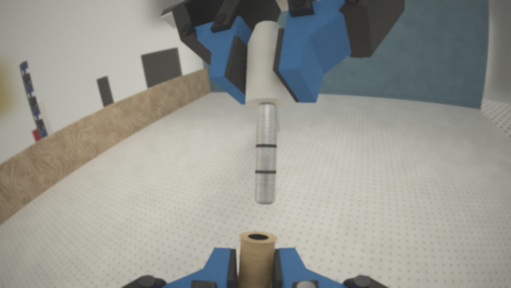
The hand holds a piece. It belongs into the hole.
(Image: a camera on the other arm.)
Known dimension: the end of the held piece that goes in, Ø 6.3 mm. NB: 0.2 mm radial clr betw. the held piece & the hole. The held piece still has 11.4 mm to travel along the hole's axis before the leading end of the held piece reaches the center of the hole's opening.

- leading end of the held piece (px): [264, 203]
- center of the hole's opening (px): [258, 237]
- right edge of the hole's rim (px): [269, 237]
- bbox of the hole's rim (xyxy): [247, 233, 269, 240]
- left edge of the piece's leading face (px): [257, 203]
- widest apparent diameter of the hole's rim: 21 px
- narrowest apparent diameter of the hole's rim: 7 px
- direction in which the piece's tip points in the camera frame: [-0.03, 1.00, -0.09]
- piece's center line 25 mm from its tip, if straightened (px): [270, 119]
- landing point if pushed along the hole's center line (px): [261, 239]
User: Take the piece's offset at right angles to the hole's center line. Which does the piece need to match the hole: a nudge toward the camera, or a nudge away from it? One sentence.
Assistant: It needs a nudge away from the camera.
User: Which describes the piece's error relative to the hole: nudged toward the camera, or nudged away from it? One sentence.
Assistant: It's nudged toward the camera.
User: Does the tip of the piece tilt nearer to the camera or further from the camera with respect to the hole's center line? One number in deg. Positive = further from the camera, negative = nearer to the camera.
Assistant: -1
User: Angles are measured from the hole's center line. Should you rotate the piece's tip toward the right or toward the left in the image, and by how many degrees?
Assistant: Toward the left, 3°
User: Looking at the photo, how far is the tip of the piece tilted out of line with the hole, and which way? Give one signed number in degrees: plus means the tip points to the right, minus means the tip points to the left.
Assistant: 3°
